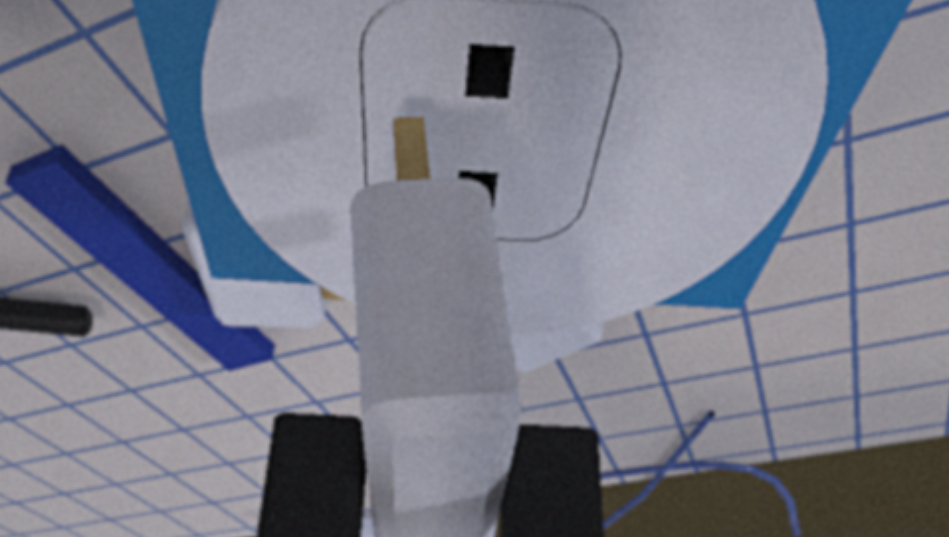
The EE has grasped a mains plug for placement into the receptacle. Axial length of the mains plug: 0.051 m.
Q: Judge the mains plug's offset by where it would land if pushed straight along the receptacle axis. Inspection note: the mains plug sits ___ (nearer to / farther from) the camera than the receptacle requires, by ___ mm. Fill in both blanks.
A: Farther from, 3.6 mm

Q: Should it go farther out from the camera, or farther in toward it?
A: Farther in toward the camera, 3.6 mm.

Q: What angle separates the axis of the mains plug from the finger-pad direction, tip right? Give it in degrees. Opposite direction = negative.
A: -7

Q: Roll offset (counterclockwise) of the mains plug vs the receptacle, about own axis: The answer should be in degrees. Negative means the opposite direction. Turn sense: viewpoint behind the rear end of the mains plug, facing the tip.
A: 1

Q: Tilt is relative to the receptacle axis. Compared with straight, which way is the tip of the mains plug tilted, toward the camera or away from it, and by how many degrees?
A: Toward the camera, 2°

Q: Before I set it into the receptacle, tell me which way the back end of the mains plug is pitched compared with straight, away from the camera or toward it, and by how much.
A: Away from the camera by 2°

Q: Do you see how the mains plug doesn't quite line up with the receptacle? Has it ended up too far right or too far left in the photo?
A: It's ended up too far left.

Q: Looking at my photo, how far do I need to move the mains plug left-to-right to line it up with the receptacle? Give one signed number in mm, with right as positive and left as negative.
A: +10.4 mm

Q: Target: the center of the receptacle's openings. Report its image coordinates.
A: (482, 136)

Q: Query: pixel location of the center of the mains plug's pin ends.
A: (408, 191)

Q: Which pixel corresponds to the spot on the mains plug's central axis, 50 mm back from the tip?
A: (439, 505)

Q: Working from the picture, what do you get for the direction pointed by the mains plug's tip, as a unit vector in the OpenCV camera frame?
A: [-0.09, -0.89, 0.45]

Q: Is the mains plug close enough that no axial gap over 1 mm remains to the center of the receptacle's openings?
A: no

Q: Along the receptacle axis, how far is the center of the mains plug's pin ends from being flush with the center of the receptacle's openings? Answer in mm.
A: 8.1 mm

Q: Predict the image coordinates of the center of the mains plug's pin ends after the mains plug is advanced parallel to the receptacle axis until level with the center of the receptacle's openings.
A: (411, 151)

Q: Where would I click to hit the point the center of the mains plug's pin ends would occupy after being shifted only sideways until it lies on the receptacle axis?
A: (481, 176)

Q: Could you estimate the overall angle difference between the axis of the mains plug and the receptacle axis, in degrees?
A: 8 degrees
